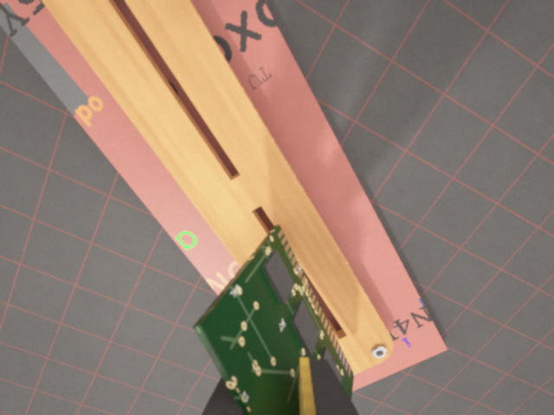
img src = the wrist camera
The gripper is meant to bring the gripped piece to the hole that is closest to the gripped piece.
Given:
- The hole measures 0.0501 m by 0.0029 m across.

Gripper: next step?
Tilt the gripped piece's back end 18 deg right and 6 deg away from the camera, pivoting on its leading end. Roll it 3 deg counterclockwise, as seen from its back end. Move the gripped piece 2.1 mm left and 5.2 mm towards the camera. Then push it straight in.
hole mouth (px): [303, 278]
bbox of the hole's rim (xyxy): [251, 205, 347, 339]
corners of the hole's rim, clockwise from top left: [251, 211], [260, 205], [347, 335], [338, 339]
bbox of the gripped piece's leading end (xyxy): [275, 225, 353, 372]
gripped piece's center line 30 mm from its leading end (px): [287, 390]
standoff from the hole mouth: 4.8 mm
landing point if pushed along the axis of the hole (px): [313, 292]
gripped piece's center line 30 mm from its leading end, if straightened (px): [337, 401]
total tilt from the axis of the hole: 19 deg
